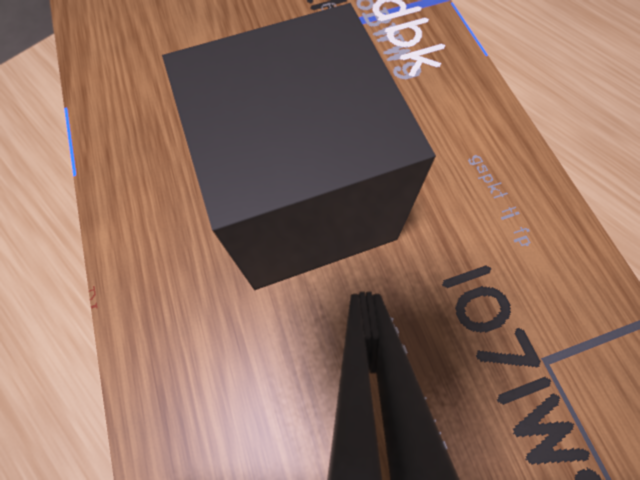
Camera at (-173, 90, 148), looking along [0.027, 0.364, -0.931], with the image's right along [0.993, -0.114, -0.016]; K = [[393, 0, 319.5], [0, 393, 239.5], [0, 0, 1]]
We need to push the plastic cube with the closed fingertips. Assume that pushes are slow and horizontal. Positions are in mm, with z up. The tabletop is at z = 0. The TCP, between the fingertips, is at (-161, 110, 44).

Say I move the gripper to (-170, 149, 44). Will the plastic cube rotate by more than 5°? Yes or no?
No

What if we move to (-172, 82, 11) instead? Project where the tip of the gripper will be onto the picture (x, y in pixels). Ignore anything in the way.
(333, 419)

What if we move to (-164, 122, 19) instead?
(340, 287)
